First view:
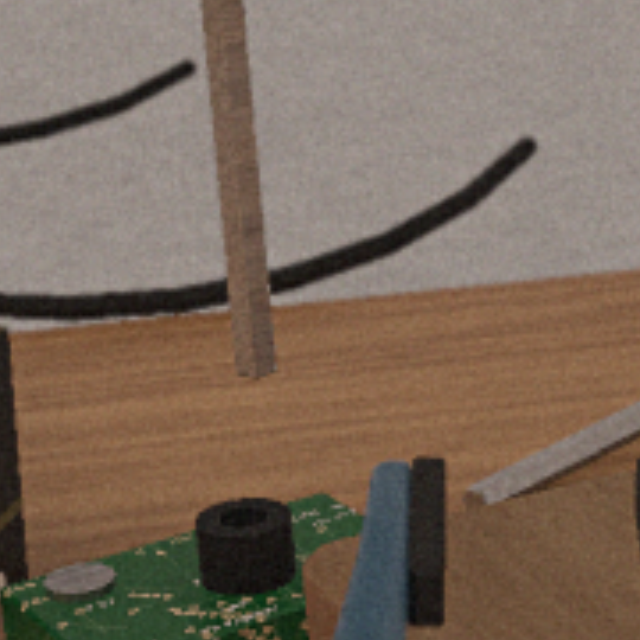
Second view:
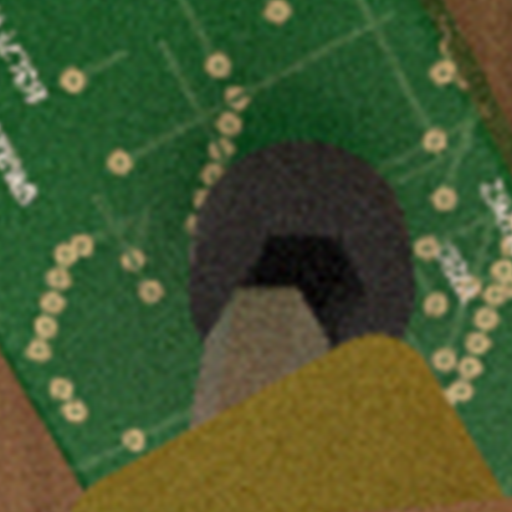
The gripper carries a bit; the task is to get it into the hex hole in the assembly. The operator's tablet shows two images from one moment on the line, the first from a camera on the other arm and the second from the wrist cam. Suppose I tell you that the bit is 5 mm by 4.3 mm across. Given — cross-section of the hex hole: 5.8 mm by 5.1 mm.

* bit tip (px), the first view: (256, 372)
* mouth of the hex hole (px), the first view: (243, 516)
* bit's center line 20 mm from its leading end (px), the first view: (240, 191)
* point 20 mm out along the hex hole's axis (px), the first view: (226, 344)
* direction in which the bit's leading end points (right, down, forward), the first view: [0.06, 0.96, 0.28]
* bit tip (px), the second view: (267, 338)
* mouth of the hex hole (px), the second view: (301, 289)
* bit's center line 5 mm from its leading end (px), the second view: (261, 378)
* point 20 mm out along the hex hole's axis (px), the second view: (308, 437)
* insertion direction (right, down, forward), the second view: [0.07, -0.41, 0.91]
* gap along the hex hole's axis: 16 mm
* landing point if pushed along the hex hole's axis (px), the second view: (266, 230)
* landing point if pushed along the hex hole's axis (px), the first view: (269, 508)
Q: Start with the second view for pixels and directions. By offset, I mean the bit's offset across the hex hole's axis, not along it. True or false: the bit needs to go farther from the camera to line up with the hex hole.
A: True
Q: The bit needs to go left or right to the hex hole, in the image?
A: Right
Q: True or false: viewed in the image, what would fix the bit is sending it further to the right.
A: True
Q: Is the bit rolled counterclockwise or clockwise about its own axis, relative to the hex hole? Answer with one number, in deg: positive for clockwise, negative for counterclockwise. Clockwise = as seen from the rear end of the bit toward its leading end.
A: -2
